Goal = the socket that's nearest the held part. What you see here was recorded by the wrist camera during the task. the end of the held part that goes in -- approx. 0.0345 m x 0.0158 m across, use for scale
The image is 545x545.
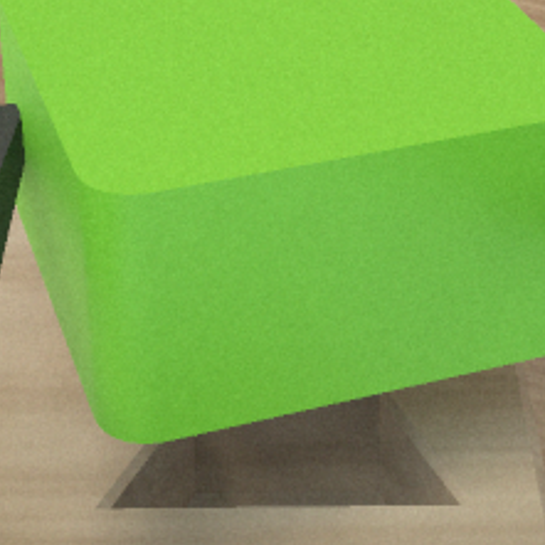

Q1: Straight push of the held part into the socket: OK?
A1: No. Roll the held part 19° clockwise, as seen from its back end. Shift the held part 3 mm toward the viewer. Then slide it straight in.
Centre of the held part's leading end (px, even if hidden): [285, 370]
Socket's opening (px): [285, 444]
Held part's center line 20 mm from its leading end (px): [283, 226]
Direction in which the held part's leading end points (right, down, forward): [0.00, 0.89, 0.46]
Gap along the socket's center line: 9 mm
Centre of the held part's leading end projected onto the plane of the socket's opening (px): [285, 428]
